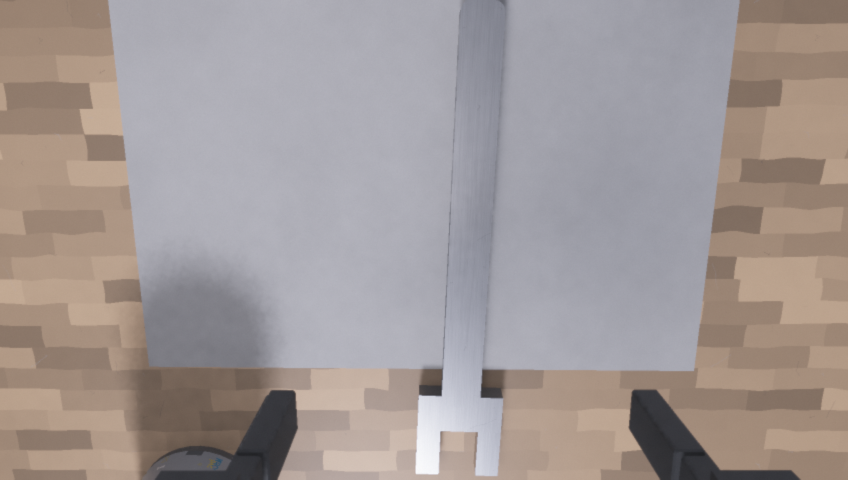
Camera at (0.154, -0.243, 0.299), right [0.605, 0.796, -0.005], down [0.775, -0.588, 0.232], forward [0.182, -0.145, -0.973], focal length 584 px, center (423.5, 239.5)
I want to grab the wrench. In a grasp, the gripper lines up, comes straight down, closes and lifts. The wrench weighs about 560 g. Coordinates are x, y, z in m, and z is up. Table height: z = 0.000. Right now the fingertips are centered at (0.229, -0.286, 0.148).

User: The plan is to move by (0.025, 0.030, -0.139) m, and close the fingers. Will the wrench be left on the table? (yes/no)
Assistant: no

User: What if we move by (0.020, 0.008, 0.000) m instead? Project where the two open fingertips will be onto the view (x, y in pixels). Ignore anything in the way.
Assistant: (361, 445) and (689, 444)

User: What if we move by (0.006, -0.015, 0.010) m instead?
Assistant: (261, 476) and (607, 476)

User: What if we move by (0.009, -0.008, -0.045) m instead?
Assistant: (322, 377) and (582, 376)
